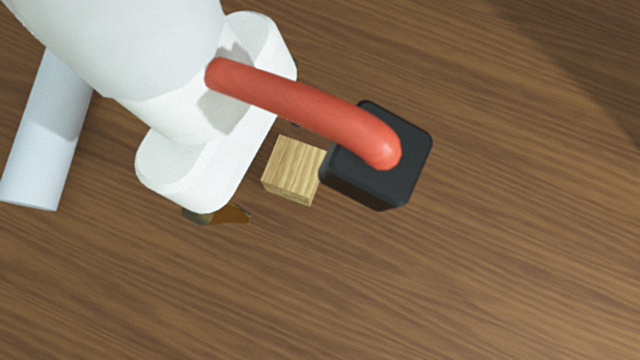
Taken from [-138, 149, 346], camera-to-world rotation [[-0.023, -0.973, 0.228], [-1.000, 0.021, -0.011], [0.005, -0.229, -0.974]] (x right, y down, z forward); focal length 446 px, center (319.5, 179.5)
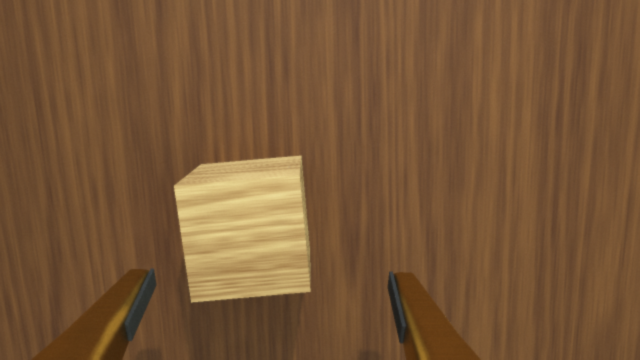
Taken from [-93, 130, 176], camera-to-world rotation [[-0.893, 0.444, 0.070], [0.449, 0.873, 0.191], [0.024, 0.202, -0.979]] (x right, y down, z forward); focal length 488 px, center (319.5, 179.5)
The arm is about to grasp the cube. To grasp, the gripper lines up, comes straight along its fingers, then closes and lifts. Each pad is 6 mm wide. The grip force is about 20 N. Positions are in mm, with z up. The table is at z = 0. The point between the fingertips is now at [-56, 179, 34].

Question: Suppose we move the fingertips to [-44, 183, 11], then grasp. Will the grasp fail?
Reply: Yes
